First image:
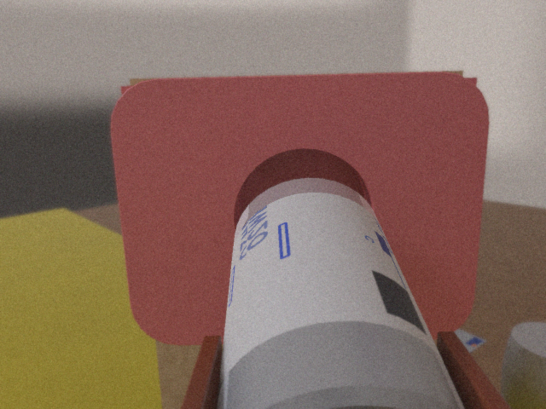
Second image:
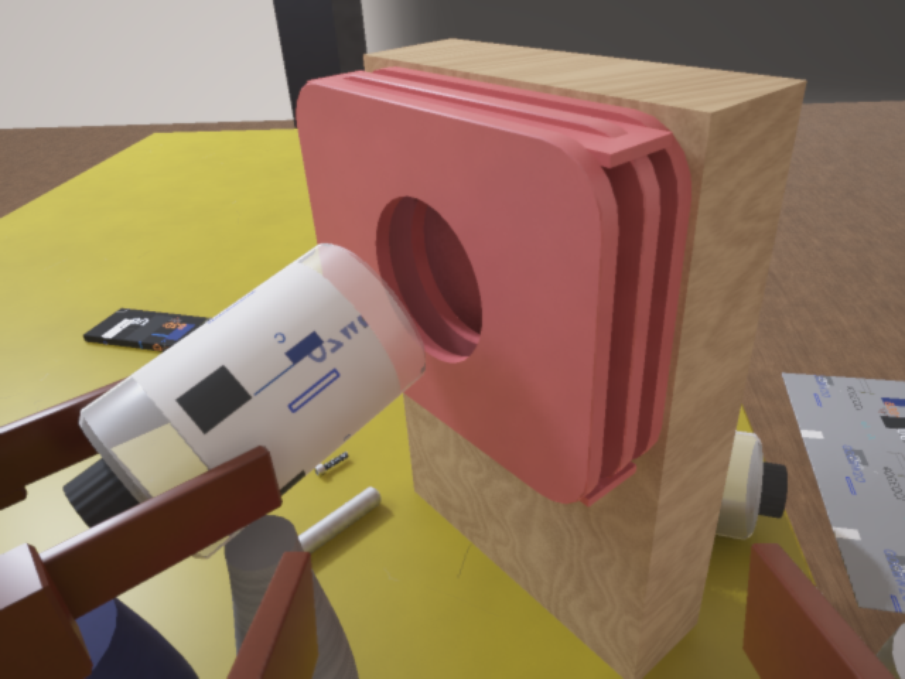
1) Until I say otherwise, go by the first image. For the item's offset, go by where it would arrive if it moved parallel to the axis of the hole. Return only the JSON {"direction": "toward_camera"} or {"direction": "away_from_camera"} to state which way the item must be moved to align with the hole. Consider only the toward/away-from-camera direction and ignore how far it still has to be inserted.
{"direction": "toward_camera"}

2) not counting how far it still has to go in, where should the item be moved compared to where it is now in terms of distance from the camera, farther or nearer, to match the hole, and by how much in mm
nearer, 2 mm

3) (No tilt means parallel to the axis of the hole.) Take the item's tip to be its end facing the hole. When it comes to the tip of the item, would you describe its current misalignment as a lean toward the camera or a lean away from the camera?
Toward

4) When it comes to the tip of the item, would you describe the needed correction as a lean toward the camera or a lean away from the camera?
Away

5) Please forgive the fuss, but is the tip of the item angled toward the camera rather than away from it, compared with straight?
Yes
